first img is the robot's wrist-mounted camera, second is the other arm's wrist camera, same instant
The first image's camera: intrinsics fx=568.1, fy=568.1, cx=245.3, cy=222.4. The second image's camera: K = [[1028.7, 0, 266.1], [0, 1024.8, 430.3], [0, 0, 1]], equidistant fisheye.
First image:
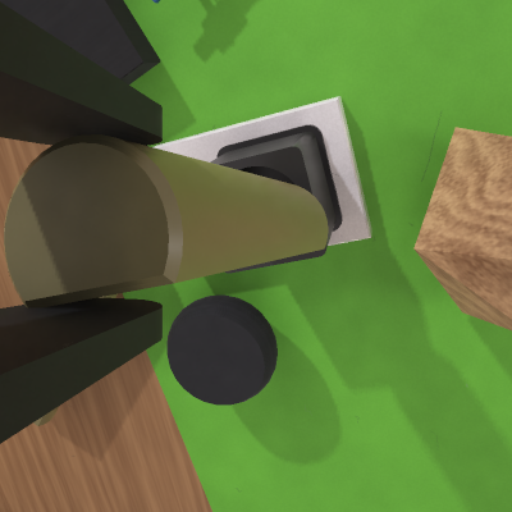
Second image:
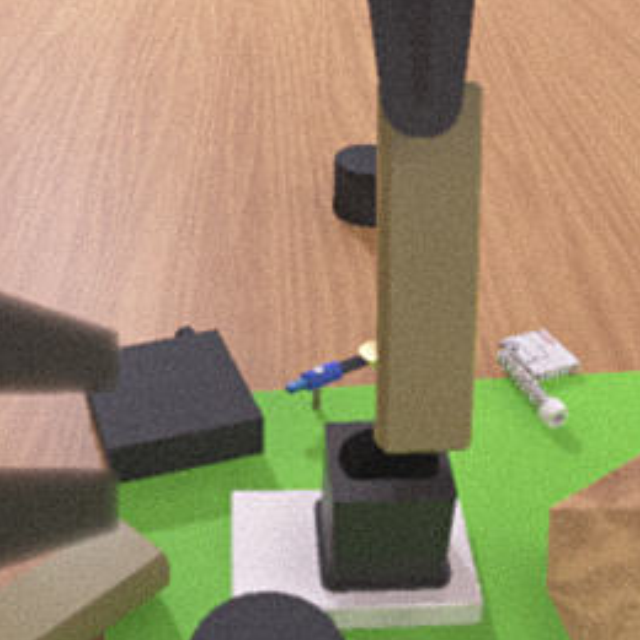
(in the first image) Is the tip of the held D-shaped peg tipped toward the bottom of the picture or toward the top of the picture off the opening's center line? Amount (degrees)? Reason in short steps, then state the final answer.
Tip at [283, 229]
50 mm back along its center line: [214, 232]
If it were straight, that would be at [236, 306]
The difference has a component of 67.6 px toward the top of the picture
At about 4.88 px/mm, that's 67.6 / 4.88 = 13.9 mm
Its tail end leans asin(13.9 / 50) = 16° that way, so its tip points toward the bottom of the picture
Final answer: 16° down
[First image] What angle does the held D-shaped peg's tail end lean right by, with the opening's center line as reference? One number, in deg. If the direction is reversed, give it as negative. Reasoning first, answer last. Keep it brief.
Tip at [283, 229]
50 mm back along its center line: [214, 232]
If it were straight, that would be at [236, 306]
The difference has a component of 23.9 px left
At about 5.06 px/mm, that's 23.9 / 5.06 = 4.7 mm
Its tail end leans asin(4.7 / 50) = 5° that way, so its tip points right
Final answer: -5
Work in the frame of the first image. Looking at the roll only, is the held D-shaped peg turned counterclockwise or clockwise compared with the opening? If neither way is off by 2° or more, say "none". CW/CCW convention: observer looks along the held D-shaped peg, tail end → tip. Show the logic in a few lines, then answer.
Across its tip, its midline runs from [277, 198] to [289, 261]
Matched to the opening, that would run from [277, 198] to [289, 261]
So it's rolled about 0°
Final answer: none
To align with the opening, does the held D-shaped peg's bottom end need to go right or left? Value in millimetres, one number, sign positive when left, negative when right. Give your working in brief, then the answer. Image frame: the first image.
Tip at [283, 229], opening at [259, 212]
Gap along the axis ≈ 8.7 mm
Pushed straight in, it lands at [288, 220]
Its miss has a component of 29.5 px right
Scale that way ≈ 3.4 px/mm
Offset = 29.5 / 3.4 = 8.7 mm
Final answer: 8.7
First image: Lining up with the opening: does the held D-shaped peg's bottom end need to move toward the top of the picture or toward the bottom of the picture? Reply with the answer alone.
Up
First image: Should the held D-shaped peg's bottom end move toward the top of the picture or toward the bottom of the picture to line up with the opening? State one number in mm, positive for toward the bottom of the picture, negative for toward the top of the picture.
-1.8
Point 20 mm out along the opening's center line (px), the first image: [242, 233]
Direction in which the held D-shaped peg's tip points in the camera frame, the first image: [0.32, 0.00, 0.95]
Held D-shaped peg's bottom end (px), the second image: [423, 443]
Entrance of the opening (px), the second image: [389, 458]
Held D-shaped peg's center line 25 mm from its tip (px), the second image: [426, 351]
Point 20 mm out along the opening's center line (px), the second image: [394, 399]
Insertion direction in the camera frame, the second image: [0.00, 0.77, 0.63]
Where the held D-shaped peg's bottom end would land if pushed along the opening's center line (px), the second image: [420, 468]
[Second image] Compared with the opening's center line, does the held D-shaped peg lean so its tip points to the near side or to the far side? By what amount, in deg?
17° to the near side
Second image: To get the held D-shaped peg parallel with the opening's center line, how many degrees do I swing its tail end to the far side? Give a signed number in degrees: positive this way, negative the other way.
-17
